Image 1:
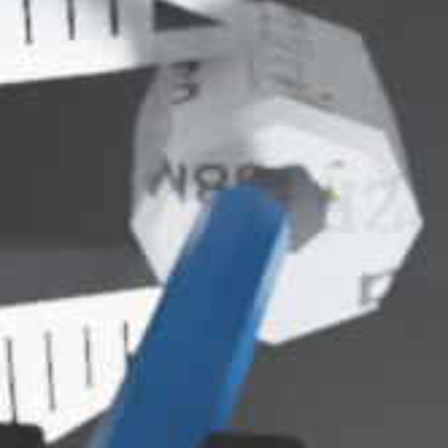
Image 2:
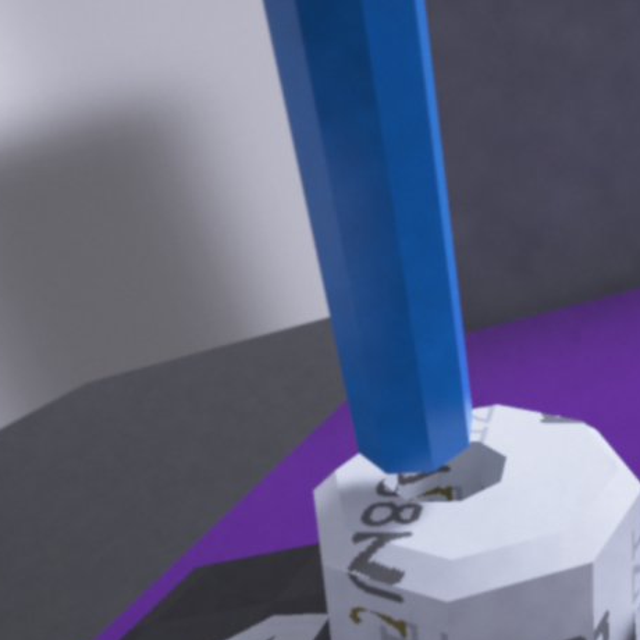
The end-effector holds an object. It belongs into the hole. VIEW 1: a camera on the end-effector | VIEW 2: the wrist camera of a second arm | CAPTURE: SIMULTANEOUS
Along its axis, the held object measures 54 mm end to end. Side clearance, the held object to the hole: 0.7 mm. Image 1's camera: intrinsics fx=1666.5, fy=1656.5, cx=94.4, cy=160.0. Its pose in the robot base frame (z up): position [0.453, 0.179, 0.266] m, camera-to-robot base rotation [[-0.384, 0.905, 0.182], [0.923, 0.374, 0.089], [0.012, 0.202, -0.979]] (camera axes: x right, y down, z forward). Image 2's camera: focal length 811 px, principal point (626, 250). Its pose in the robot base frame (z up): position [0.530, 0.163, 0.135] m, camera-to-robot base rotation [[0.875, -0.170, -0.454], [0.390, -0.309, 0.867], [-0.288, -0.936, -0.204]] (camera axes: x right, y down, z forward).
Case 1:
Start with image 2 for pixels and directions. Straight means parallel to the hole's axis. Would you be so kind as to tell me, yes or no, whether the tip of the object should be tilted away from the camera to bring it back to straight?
No
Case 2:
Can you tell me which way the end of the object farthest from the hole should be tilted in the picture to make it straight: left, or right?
Right
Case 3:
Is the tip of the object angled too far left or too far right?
Too far right
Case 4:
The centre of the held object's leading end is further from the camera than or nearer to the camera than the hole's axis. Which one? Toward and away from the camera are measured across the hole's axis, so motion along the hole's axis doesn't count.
nearer
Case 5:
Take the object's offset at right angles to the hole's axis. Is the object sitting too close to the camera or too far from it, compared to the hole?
Too close
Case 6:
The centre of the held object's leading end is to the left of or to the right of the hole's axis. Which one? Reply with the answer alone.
left
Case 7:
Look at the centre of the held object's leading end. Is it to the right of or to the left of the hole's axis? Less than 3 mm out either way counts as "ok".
ok
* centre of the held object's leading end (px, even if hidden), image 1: (245, 223)
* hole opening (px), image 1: (277, 210)
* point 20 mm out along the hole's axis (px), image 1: (290, 324)
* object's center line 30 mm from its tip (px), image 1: (170, 408)
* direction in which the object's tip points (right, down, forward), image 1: [0.28, -0.47, 0.84]
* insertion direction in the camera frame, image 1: [0.04, -0.48, 0.88]
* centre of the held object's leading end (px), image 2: (418, 439)
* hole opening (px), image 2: (446, 469)
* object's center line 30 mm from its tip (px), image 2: (359, 79)
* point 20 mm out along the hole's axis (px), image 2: (431, 247)
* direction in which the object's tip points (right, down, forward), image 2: [0.00, 0.87, 0.49]
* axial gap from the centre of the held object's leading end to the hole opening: 4.8 mm
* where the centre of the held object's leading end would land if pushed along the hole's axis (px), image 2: (422, 490)
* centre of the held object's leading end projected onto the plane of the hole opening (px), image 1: (243, 198)
